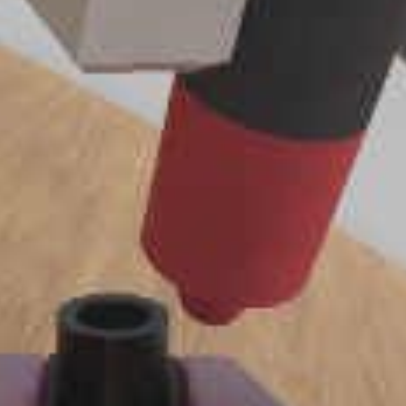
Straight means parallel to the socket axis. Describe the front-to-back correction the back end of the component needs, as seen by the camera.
Leaning away from the camera
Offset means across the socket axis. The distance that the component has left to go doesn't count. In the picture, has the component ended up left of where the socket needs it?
No
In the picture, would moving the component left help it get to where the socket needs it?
Yes
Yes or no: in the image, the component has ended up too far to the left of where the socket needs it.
No
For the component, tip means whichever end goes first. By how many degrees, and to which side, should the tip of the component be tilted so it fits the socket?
10° to the right
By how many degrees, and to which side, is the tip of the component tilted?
10° to the left
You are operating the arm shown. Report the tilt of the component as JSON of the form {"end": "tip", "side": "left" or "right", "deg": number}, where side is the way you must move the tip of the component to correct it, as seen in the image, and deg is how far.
{"end": "tip", "side": "right", "deg": 10}
